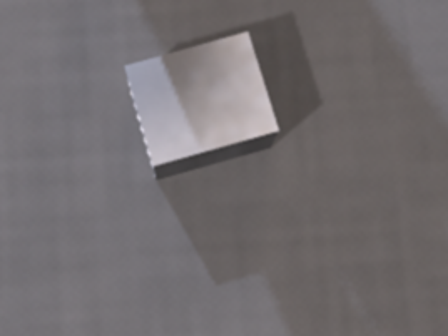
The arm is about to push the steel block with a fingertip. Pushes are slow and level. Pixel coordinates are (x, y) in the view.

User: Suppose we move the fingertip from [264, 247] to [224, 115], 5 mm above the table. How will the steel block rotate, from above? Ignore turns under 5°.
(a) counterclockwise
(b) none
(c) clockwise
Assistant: a
